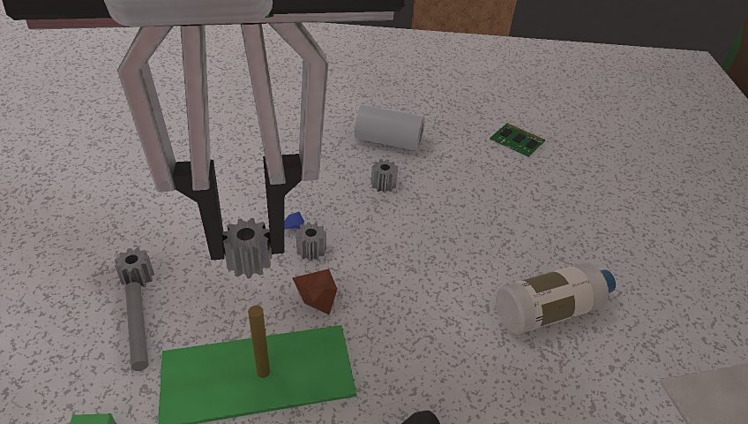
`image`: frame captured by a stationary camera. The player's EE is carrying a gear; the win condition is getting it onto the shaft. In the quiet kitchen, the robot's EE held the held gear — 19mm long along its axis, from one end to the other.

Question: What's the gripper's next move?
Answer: It's lined up and straight, so push it straight on.
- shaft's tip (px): (255, 311)
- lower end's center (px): (249, 261)
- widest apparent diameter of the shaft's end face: 15 px
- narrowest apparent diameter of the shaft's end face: 12 px
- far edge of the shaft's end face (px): (254, 305)
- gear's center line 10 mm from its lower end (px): (247, 247)
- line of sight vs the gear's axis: 42.9°
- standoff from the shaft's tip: 39.9 mm
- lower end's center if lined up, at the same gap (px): (249, 261)
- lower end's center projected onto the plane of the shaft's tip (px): (255, 311)
